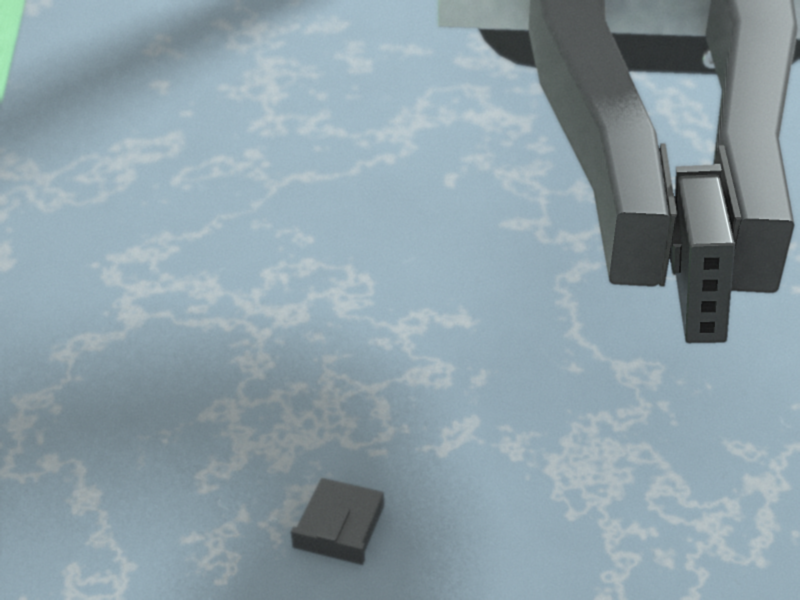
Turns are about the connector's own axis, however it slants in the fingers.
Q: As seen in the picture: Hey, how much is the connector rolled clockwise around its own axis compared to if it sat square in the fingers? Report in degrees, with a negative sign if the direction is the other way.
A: -6
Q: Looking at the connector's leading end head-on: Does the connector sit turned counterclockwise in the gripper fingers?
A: yes
